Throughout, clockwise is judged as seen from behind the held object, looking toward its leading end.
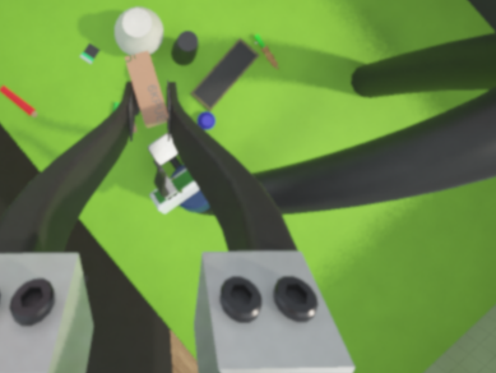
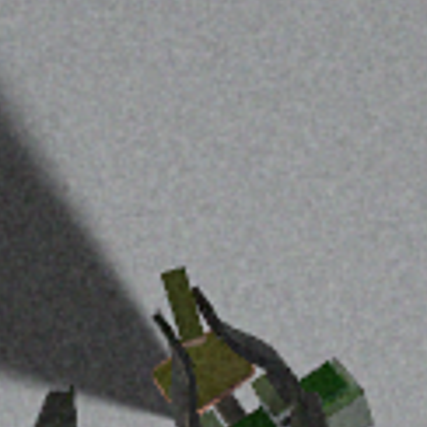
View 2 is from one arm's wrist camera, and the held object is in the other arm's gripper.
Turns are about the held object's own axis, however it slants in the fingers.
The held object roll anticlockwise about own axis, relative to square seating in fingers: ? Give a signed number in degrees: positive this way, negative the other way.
17
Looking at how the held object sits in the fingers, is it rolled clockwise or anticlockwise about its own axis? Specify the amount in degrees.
Anticlockwise, 17 degrees
